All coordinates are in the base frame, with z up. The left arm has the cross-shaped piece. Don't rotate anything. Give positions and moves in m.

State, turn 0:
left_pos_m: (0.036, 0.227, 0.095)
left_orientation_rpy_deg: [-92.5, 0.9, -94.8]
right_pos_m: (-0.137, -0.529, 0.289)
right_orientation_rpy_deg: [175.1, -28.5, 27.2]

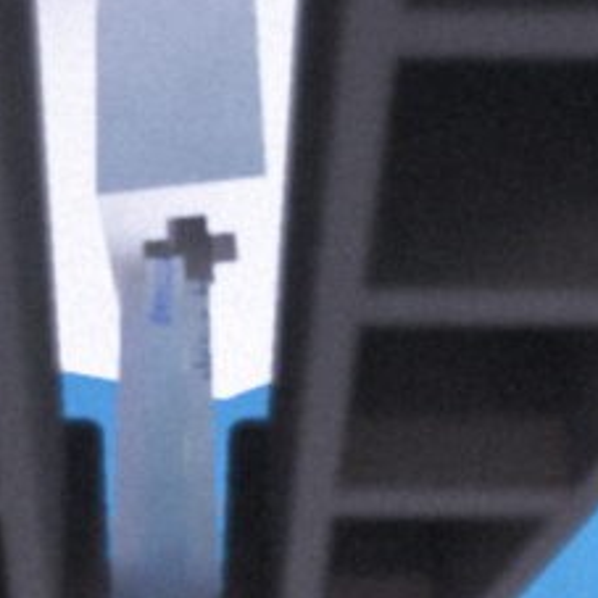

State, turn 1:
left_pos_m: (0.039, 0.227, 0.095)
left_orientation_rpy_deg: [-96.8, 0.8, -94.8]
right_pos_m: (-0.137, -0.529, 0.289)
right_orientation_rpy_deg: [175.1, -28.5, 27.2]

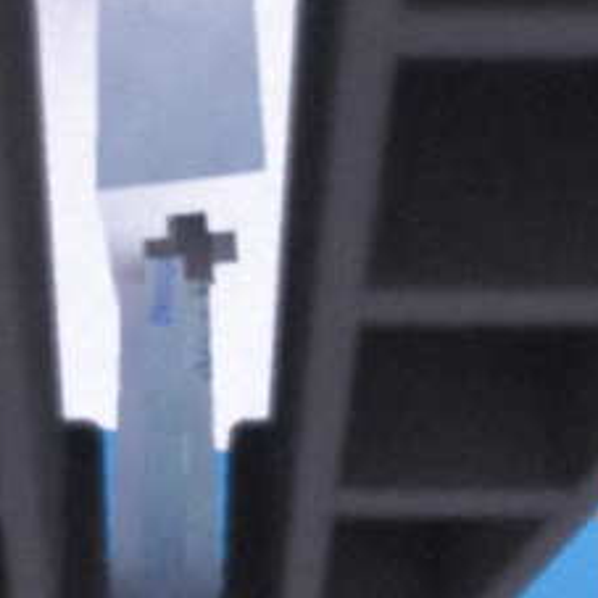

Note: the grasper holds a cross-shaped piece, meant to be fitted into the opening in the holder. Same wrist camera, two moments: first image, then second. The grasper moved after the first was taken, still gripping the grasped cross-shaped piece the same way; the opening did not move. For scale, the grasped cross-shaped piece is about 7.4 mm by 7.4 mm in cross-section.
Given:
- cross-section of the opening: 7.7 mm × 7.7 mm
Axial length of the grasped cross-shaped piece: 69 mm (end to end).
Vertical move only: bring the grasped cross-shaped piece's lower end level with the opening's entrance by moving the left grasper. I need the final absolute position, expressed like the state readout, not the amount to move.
(0.039, 0.227, 0.094)
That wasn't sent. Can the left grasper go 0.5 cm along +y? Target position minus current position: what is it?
(0.000, 0.005, 0.000)
